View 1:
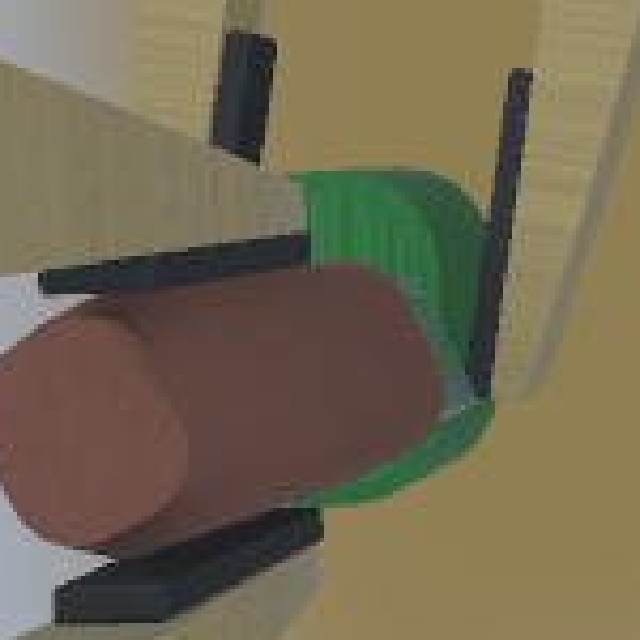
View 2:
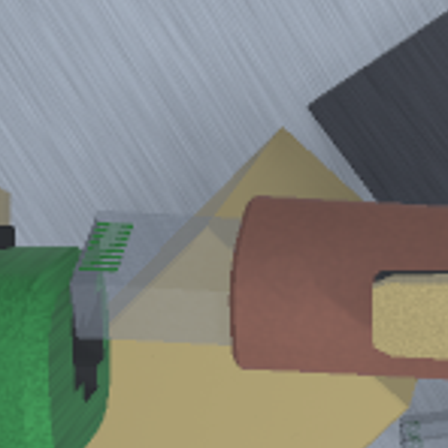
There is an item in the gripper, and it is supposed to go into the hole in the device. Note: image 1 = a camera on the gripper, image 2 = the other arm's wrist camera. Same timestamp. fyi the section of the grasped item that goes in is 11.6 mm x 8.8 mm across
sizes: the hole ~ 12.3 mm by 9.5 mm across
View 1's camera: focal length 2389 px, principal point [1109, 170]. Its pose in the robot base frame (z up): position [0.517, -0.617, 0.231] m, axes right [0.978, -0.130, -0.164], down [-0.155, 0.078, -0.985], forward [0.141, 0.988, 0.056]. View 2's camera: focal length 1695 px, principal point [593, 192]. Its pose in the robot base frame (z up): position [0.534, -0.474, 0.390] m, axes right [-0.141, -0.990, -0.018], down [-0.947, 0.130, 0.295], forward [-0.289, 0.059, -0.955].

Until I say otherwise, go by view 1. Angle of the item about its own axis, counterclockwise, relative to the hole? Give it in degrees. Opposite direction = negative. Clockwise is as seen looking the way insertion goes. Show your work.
Across its tip, its midline runs from [381, 293] to [445, 418]
Matched to the hole, that would run from [411, 285] to [415, 426]
So it's rolled about 26° counterclockwise
Answer: 26
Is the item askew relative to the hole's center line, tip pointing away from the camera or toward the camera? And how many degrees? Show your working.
If it were straight, the item would be seen about 17° from end-on
It's seen about 21° from end-on
Its tail end leans 21 - 17 = 4° away from the camera, so its tip points toward the camera
Answer: toward, 4 degrees
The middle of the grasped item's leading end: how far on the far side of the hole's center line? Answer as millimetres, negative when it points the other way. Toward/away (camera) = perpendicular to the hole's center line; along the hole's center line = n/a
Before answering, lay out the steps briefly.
View 1: tip at [413, 356], hole at [330, 378]
View 2: tip at [86, 272], hole at [88, 339]
Let g be the gap along the axis, d the offset away from view 1's camera, and s the offset downward in view 1
s ≈ 0.4 mm
In view 1 it looks -6.6 mm out along the axis: 0.33 g + 0.94 d = -6.6
In view 2 it looks -0.2 mm out along the axis: 0.97 g + 0.12 d + 0.2 s = -0.2
Solving: g = 0.6 mm, d = -7.2 mm
Answer: -7.2
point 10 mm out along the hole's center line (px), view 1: [288, 392]
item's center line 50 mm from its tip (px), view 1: [117, 423]
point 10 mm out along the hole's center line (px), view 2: [191, 337]
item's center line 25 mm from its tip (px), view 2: [346, 286]
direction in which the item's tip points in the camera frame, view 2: [-1.00, -0.06, -0.05]
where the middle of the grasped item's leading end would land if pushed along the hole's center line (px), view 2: [80, 272]
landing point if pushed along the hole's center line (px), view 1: [415, 355]
